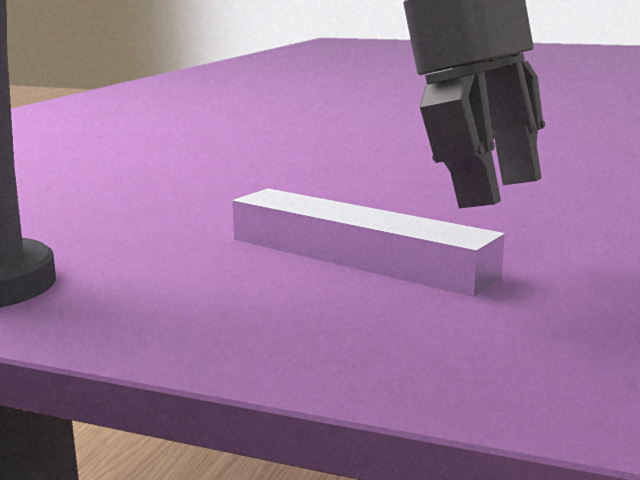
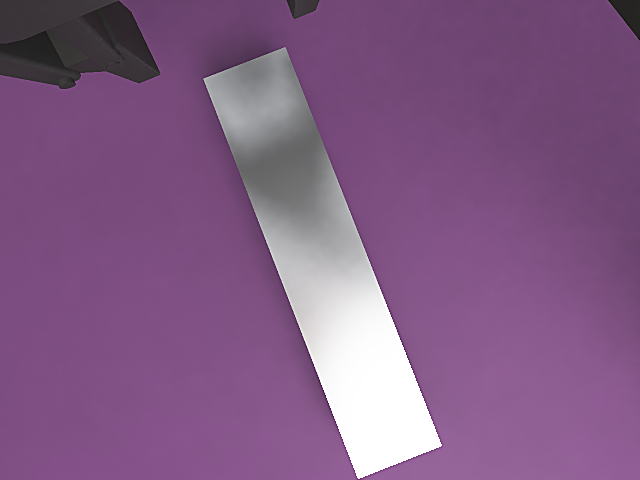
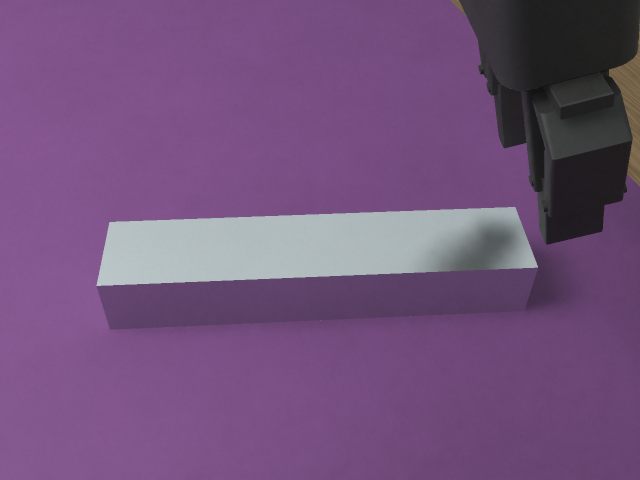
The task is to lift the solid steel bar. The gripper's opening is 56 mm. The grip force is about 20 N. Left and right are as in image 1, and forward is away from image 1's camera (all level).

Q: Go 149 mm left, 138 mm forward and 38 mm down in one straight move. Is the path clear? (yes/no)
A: no
